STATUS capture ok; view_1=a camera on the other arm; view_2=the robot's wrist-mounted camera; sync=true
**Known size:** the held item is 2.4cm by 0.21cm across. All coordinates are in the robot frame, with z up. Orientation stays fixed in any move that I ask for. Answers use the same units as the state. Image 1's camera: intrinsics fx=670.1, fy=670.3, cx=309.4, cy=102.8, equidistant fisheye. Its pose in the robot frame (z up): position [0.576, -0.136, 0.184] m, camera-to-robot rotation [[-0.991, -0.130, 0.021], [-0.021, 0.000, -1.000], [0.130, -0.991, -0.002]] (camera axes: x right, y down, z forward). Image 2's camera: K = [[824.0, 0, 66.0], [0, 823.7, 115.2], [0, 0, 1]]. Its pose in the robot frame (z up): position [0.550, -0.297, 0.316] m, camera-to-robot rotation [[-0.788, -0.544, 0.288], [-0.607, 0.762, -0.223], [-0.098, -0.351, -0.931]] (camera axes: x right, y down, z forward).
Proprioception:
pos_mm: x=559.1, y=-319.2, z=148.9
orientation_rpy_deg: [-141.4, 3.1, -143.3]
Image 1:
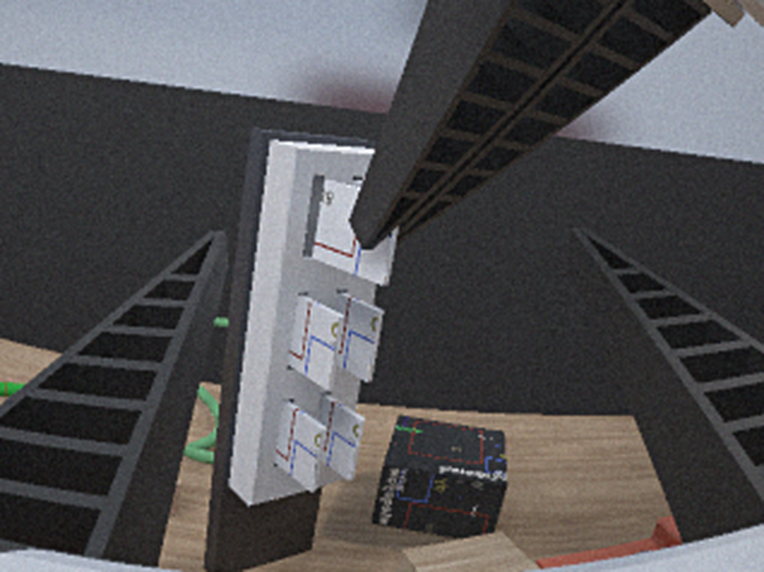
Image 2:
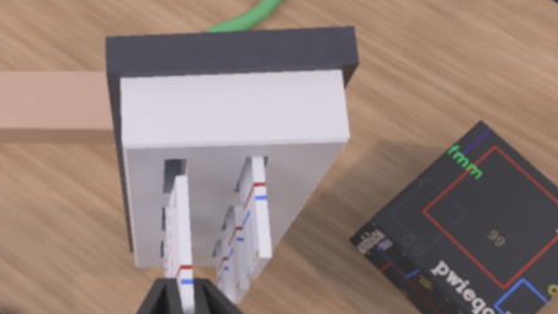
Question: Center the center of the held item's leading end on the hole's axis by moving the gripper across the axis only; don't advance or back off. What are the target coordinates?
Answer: x=559.3, y=-319.0, z=148.9
